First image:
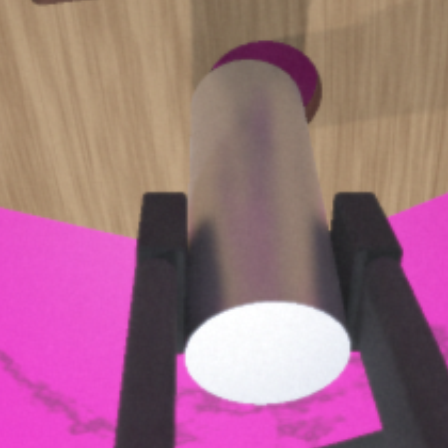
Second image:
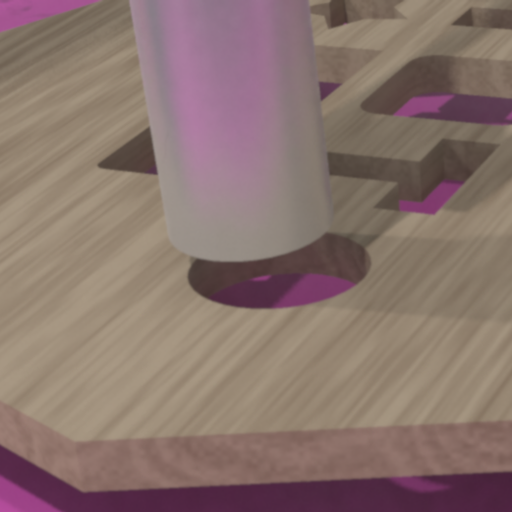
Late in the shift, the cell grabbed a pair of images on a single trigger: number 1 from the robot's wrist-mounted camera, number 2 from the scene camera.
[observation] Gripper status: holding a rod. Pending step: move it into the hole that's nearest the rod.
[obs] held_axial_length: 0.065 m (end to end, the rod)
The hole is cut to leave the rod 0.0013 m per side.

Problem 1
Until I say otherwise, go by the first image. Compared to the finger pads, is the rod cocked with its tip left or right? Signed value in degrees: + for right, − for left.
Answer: 1
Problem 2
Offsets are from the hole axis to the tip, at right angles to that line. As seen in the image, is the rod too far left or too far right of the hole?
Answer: Too far left
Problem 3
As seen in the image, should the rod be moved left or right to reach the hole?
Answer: Right
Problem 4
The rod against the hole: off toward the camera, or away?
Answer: toward the camera
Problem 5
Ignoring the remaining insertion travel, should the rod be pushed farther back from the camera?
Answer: Yes.
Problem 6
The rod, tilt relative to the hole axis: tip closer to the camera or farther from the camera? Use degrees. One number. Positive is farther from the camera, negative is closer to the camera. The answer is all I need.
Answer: -2
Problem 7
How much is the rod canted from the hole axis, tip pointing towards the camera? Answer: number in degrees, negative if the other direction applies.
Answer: 2
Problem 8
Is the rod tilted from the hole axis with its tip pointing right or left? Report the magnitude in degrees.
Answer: 1° right
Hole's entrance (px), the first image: (263, 94)
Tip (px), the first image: (246, 108)
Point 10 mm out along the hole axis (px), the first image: (267, 118)
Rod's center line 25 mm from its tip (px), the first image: (253, 181)
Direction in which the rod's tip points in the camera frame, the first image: [0.01, -0.66, 0.76]
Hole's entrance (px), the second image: (279, 267)
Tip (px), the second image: (251, 223)
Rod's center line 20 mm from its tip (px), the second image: (232, 91)
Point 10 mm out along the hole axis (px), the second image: (273, 203)
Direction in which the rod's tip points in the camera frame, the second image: [0.08, 0.86, 0.50]
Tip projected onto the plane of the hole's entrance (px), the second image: (255, 263)
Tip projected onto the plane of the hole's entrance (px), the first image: (244, 94)
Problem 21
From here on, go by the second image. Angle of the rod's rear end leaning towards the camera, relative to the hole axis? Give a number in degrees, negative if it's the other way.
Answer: 1
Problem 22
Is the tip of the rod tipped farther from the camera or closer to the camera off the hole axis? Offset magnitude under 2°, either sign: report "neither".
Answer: neither
